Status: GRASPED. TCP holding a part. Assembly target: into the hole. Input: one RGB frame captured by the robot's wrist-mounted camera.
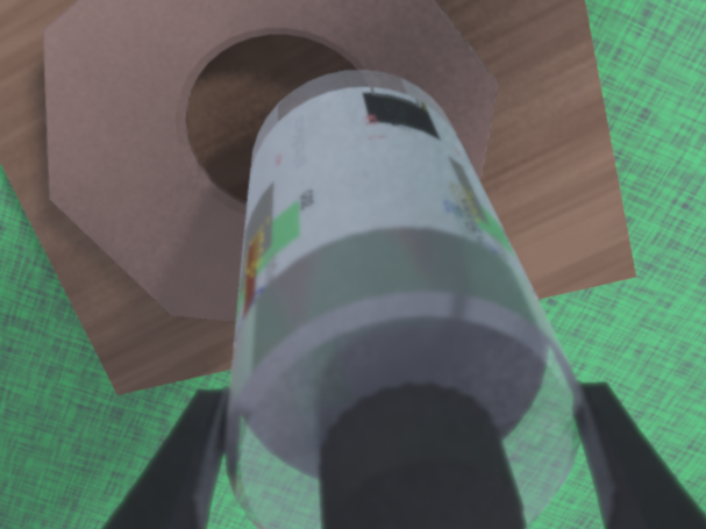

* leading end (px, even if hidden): (356, 165)
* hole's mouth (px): (282, 130)
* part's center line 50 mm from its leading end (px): (379, 293)
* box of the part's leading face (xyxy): [261, 76, 447, 246]
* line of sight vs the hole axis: 24°
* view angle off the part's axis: 25°
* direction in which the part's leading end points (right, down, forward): [-0.12, -0.38, 0.92]
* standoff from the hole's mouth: 20.3 mm
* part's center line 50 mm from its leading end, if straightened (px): (344, 296)
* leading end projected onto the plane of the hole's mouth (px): (359, 129)

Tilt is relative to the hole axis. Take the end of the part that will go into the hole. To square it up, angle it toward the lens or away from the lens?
Toward the lens

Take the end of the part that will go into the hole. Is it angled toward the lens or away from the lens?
Away from the lens

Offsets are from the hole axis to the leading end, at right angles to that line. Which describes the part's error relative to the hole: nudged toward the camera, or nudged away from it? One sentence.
It's nudged toward the camera.

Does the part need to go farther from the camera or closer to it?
Farther from the camera, by 4.3 mm.

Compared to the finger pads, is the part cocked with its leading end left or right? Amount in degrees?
left, 7°
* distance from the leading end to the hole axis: 18.6 mm
